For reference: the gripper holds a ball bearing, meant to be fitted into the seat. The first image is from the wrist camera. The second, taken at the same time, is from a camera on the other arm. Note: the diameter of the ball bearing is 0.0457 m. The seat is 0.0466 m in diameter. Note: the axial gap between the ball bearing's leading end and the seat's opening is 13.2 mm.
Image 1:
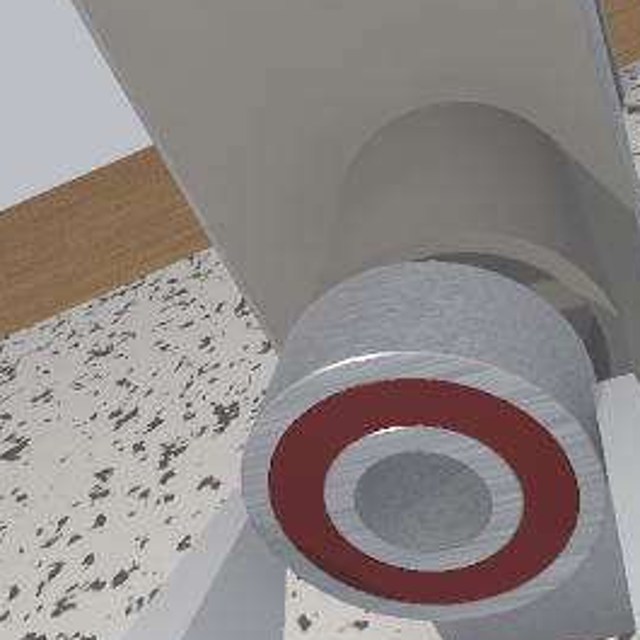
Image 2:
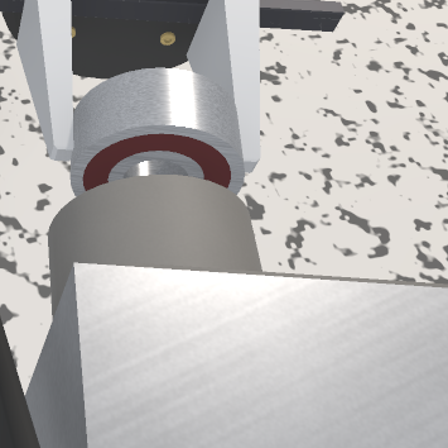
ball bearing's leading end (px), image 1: [437, 402]
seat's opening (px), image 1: [465, 383]
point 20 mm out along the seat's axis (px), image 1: [467, 466]
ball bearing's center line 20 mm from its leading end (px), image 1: [423, 501]
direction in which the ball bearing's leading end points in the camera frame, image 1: [0.05, -0.60, 0.80]
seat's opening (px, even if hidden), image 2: [146, 234]
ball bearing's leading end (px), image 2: [155, 180]
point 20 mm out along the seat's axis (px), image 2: [138, 175]
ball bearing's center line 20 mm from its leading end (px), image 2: [152, 124]
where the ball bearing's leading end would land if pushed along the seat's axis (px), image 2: [161, 219]
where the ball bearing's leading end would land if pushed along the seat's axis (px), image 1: [437, 351]

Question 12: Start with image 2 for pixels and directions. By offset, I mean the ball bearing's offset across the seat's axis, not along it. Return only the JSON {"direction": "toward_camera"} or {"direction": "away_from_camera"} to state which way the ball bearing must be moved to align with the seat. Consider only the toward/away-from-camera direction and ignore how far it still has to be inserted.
{"direction": "away_from_camera"}

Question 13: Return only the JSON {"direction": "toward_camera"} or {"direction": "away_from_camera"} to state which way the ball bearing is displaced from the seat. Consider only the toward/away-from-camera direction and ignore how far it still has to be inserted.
{"direction": "toward_camera"}

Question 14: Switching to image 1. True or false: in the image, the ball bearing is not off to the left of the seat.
False
